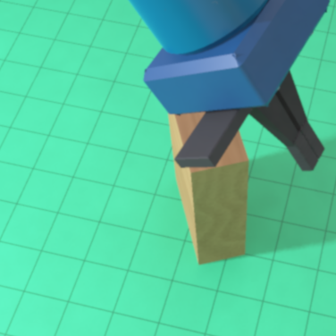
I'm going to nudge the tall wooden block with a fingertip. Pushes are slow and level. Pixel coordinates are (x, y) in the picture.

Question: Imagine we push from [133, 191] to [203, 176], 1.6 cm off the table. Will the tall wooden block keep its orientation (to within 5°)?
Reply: No.
